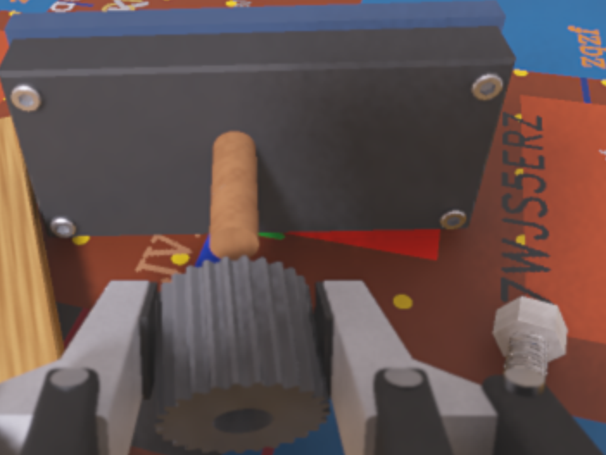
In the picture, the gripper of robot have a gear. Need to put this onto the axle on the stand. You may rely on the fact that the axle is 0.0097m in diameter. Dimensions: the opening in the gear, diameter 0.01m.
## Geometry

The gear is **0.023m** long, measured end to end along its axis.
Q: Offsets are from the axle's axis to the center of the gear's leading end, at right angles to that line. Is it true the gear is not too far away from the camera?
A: No

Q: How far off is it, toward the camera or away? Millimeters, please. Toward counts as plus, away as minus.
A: -1.7 mm

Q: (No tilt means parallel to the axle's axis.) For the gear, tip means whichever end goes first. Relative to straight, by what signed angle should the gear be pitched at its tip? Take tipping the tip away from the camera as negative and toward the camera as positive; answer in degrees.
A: -8°

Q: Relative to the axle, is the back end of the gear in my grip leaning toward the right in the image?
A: Yes

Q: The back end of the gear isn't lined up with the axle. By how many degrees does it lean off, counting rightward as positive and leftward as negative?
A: +5°

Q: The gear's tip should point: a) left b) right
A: b
